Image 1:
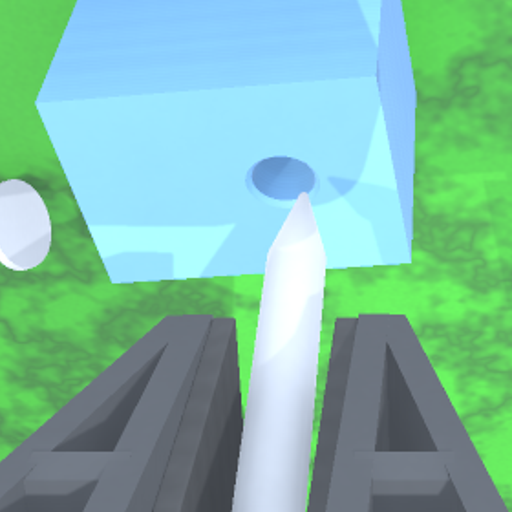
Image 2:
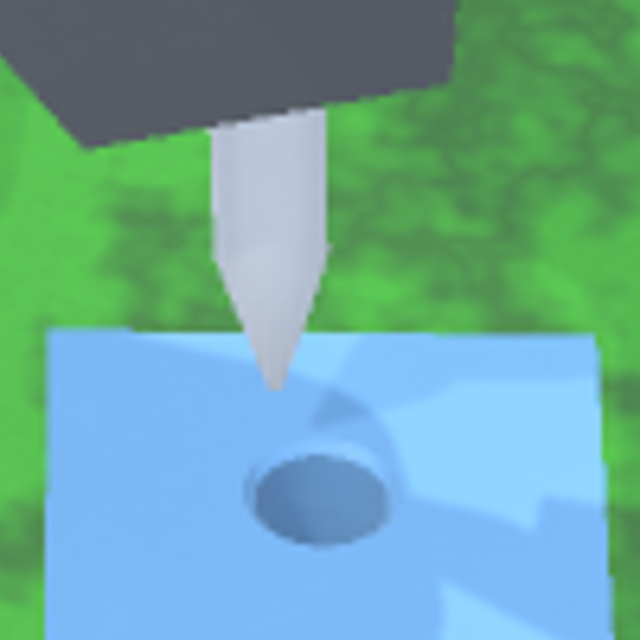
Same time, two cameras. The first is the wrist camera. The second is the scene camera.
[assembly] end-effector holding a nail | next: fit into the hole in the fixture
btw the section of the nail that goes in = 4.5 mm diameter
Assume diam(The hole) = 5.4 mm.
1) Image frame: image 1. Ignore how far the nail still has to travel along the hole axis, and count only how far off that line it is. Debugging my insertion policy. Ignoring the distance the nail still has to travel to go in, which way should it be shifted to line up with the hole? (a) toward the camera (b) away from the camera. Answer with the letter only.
b
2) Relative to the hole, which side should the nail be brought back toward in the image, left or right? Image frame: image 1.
Left
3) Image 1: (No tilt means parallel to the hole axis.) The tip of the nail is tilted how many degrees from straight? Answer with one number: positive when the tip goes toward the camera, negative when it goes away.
-3°
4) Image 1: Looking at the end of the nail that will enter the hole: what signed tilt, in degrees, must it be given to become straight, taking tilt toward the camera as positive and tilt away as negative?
3°
